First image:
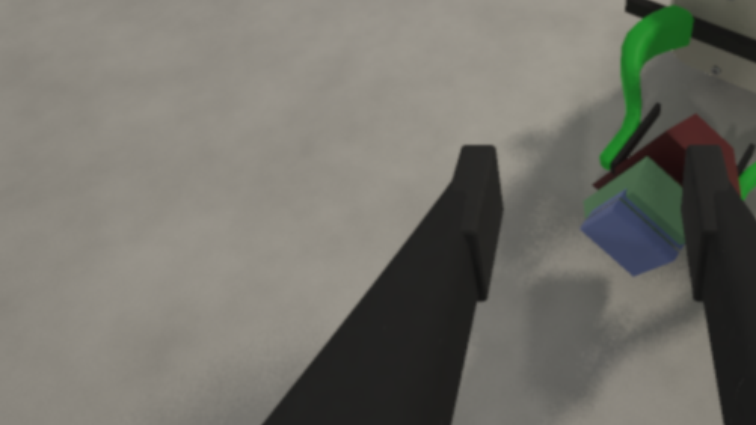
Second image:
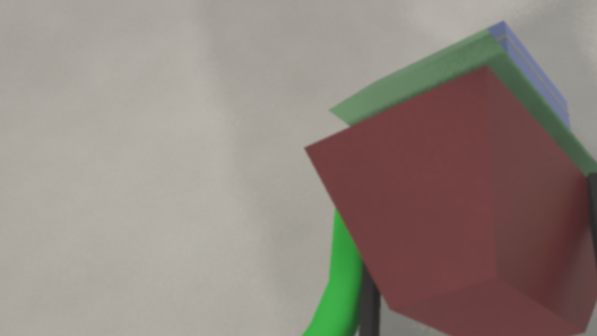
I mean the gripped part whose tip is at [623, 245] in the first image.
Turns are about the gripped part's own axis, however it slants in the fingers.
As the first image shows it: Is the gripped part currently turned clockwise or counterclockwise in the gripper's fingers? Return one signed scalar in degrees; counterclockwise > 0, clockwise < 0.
-30

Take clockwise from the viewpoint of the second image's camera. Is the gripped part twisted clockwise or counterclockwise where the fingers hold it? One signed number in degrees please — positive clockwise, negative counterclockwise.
-30

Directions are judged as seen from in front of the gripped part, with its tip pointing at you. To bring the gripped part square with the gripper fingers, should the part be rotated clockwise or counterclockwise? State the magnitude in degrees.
counterclockwise, 30°
